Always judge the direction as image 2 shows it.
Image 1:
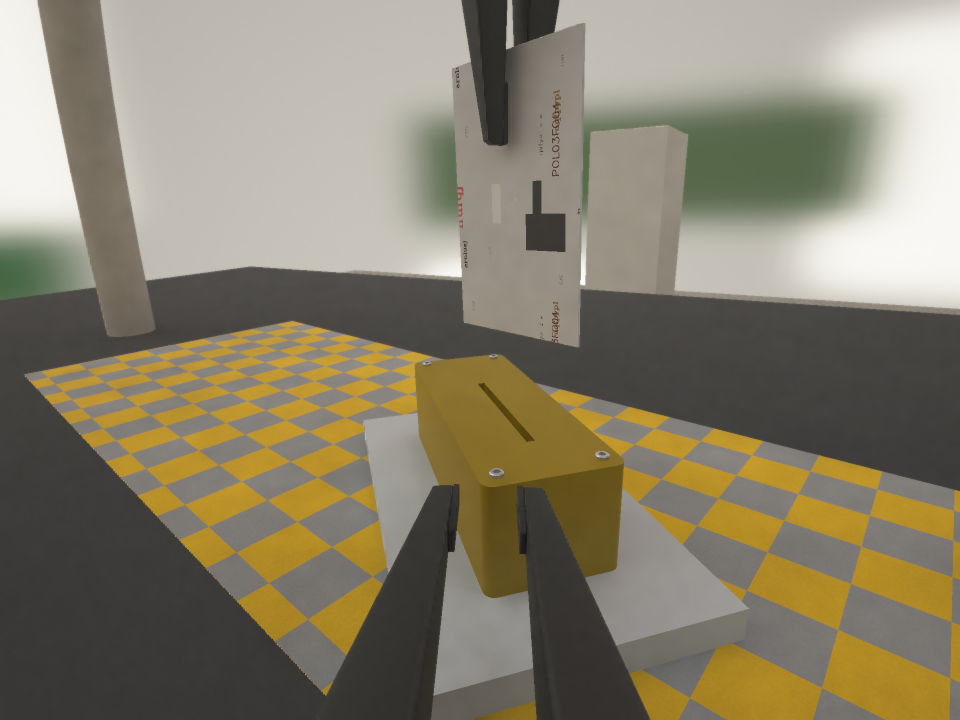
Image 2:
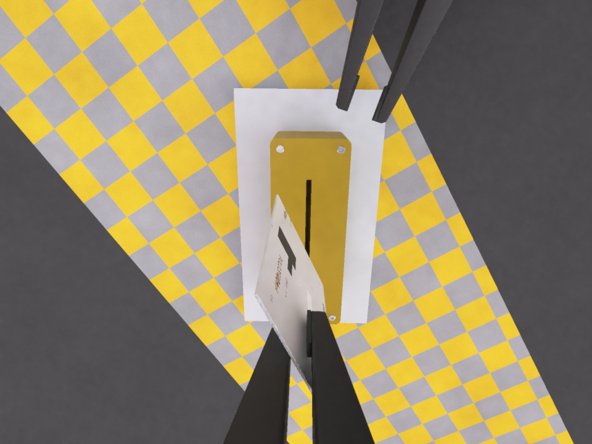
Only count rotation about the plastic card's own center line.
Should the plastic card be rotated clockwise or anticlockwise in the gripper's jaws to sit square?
clockwise
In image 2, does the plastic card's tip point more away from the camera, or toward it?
away
